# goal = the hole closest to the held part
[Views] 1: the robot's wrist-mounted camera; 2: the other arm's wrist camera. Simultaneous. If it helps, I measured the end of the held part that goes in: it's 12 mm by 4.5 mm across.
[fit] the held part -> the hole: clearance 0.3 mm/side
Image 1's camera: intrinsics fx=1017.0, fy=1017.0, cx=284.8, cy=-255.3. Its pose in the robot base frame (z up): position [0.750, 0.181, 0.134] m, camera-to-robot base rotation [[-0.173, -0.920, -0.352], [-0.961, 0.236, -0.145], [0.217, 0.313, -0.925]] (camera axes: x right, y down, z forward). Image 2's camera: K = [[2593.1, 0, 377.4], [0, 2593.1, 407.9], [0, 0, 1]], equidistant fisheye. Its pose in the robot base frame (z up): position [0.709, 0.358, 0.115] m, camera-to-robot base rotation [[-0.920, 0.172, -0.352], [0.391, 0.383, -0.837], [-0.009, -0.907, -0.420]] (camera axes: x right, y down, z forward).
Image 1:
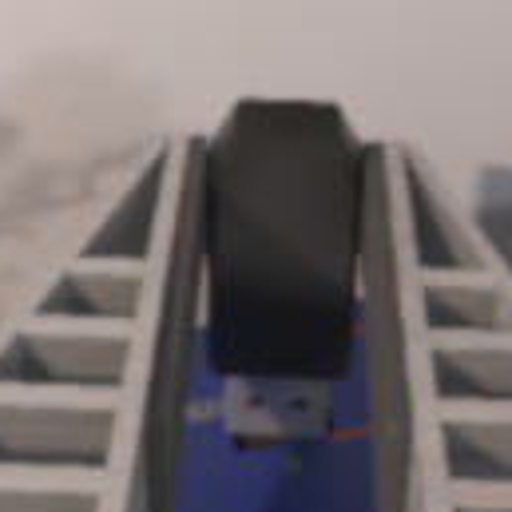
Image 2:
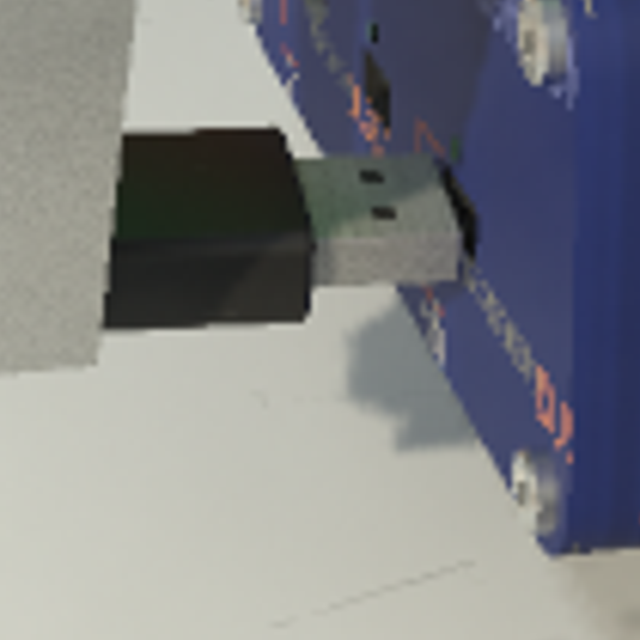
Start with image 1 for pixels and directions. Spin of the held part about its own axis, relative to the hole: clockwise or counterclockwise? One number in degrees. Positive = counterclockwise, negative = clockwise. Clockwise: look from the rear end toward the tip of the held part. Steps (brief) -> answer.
Across its tip, its midline runs from x=227, y=416 to x=324, y=420
Matched to the hole, that would run from x=228, y=427 to x=322, y=409
So it's rolled about 14° clockwise
So: -14
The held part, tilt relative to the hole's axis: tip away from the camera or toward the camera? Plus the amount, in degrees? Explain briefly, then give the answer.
If it were straight, the held part would be seen about 38° from end-on
It's seen about 36° from end-on
Its rear end leans 38 - 36 = 2° toward the camera, so its tip points away from the camera
So: Away, 2°
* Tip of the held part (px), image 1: x=276, y=418
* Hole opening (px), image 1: x=281, y=424
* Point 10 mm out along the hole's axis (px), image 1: x=283, y=363
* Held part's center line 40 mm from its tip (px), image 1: x=285, y=163
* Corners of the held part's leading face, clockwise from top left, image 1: x=228, y=399, x=324, y=403, x=324, y=438, x=226, y=434
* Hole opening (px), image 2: x=458, y=211
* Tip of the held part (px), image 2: x=445, y=215
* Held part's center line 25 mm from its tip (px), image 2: x=130, y=229
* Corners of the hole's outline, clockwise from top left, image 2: x=441, y=156, x=477, y=208, x=476, y=269, x=441, y=214
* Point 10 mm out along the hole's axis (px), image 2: x=334, y=221
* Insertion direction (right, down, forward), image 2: [0.98, -0.09, 0.18]
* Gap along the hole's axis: 1.2 mm
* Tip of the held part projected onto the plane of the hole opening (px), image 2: x=460, y=214
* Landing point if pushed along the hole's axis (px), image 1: x=275, y=425
